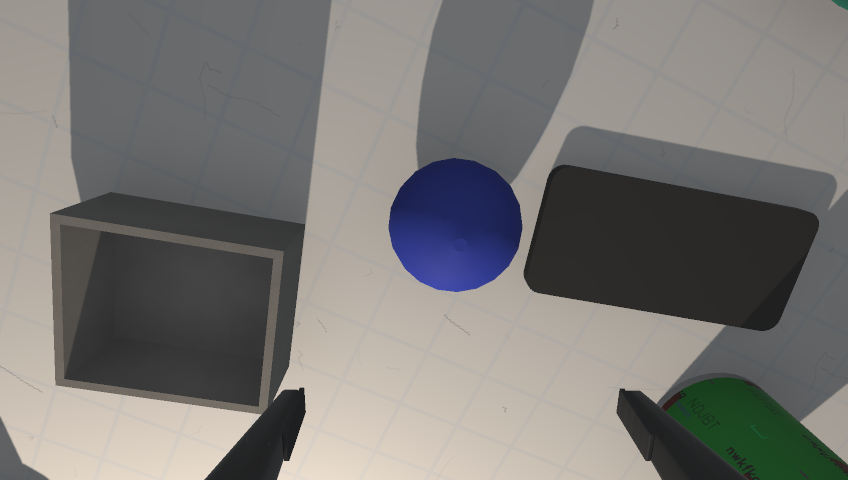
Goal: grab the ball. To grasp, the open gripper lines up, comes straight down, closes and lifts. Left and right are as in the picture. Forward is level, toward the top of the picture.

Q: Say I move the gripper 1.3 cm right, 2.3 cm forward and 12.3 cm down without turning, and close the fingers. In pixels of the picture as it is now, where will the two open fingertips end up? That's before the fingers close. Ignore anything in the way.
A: (391, 183) and (545, 185)

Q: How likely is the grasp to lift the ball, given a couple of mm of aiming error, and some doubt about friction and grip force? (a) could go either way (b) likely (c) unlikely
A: a
